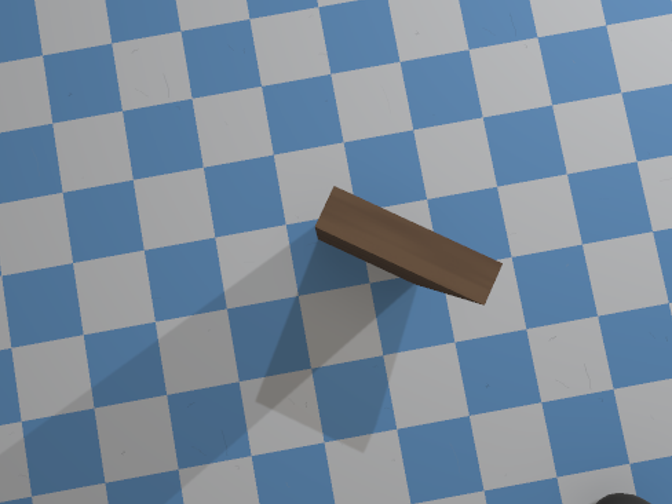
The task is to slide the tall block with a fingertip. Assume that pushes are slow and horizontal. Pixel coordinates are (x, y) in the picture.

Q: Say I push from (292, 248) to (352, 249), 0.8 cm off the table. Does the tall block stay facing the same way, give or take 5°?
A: No.
